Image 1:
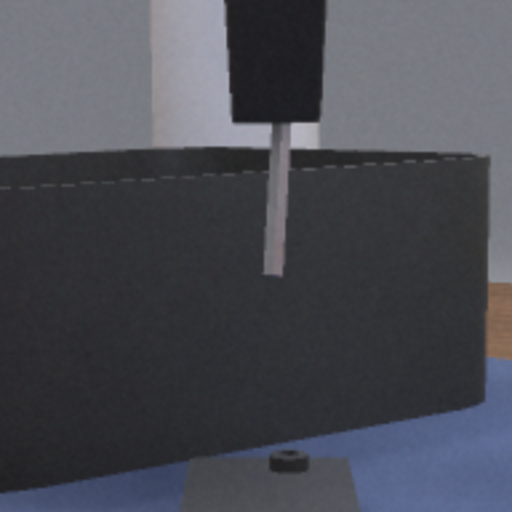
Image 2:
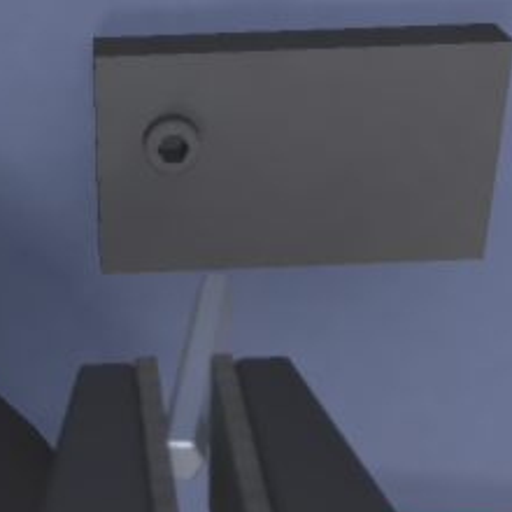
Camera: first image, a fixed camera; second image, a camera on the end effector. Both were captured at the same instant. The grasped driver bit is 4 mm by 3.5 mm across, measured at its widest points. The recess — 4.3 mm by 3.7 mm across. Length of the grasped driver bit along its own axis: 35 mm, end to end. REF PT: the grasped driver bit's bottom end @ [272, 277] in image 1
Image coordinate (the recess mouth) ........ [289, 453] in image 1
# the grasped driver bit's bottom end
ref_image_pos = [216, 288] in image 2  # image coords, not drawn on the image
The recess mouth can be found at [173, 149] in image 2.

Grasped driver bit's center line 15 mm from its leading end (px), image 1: [277, 194]
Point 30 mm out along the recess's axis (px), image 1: [288, 292]
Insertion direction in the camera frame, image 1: [0.03, 0.98, 0.19]
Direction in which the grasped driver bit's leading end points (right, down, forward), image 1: [-0.06, 1.00, 0.00]
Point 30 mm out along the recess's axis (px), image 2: [197, 252]
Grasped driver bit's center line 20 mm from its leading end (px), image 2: [197, 377]
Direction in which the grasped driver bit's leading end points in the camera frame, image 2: [0.17, -0.45, 0.88]
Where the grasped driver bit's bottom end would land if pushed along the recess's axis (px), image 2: [186, 169]
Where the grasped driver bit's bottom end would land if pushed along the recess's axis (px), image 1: [274, 455]
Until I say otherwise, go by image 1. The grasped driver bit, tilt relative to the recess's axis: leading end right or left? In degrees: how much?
4° left
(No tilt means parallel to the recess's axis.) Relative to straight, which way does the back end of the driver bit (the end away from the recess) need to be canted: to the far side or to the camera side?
Camera side
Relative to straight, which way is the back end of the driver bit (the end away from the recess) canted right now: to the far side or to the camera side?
Far side
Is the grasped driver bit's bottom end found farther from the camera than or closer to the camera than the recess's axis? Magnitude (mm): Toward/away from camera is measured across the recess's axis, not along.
1.7 mm closer
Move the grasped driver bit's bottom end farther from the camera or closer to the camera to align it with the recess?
Farther
